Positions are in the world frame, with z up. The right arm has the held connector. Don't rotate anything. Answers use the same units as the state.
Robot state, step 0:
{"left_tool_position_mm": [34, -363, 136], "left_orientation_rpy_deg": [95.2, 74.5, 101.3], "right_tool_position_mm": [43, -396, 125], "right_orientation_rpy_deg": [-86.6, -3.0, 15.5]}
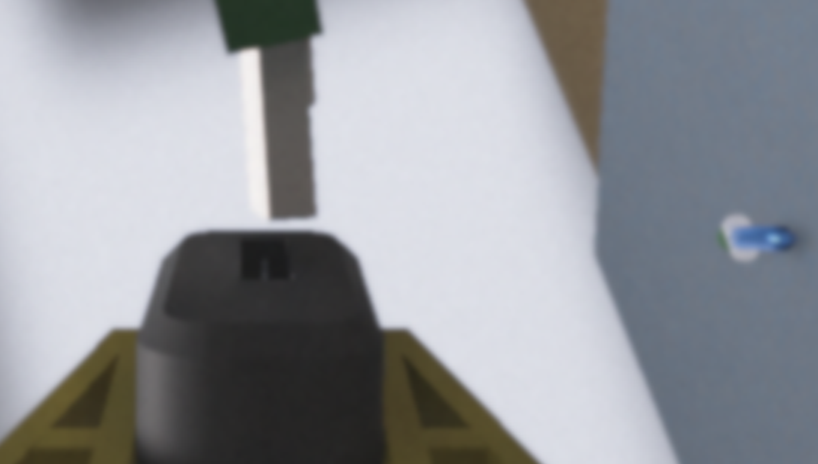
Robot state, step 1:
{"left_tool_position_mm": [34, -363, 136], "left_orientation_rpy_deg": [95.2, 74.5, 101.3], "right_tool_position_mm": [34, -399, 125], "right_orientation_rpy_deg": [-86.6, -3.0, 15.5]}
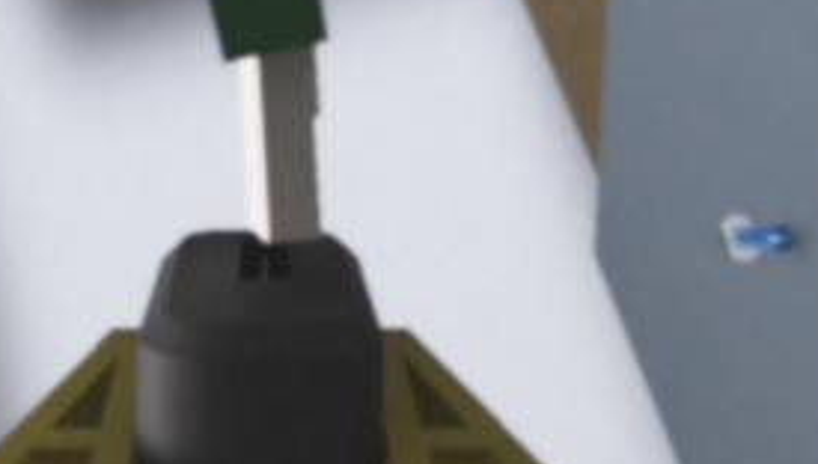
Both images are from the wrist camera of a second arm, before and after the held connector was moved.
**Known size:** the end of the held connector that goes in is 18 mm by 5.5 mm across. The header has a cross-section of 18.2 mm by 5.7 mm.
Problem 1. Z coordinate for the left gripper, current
136
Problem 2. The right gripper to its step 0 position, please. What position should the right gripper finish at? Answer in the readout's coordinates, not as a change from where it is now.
[43, -396, 125]
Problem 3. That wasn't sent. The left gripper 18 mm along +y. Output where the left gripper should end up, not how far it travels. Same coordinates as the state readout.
[34, -345, 136]
